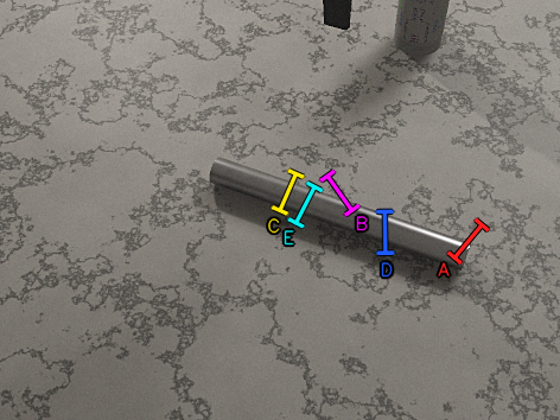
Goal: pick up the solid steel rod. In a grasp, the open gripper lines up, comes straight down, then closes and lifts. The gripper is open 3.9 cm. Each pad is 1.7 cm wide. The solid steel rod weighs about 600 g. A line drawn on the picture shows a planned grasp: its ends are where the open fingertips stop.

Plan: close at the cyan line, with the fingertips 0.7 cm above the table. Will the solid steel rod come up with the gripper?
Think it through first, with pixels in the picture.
Open fingertips: (296, 222) and (314, 186)
Way in: clear.
The fingers overlap it by 1.5 cm from their tips.
Width at the pads: 2.1 cm
Once gripped, the pads press on it head-on.
Weight: about 600 g
Center of mass: (336, 211), 2.5 cm horizontally from the middle of where it's gripped
The pads can hold that.
Answer: Yes
